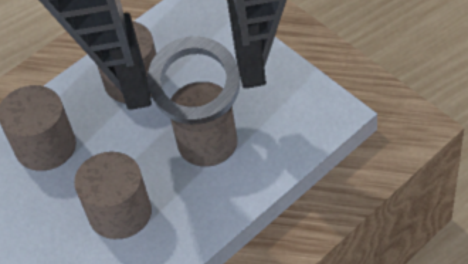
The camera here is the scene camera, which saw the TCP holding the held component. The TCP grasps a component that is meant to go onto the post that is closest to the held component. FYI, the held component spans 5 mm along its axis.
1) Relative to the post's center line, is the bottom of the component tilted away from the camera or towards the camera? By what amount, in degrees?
Away, 13.6°

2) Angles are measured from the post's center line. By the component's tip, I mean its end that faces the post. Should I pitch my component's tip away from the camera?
No.

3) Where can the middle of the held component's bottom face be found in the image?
[195, 83]

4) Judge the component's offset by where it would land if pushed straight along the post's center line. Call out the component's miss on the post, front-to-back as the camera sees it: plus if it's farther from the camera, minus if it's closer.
+7.4 mm

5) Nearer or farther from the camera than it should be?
farther

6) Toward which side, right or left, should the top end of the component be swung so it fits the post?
right

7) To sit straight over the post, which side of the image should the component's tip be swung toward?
Left

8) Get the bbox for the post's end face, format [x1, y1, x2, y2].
[168, 81, 231, 131]

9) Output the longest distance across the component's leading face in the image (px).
90 px

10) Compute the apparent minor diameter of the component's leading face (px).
81 px

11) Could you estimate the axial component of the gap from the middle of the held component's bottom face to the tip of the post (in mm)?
3.9 mm

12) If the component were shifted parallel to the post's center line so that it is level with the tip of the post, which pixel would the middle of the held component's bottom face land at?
[196, 90]

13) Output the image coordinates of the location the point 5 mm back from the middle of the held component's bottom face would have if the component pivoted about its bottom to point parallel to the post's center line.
[193, 74]

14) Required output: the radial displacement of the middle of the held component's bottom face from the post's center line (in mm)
7.4 mm
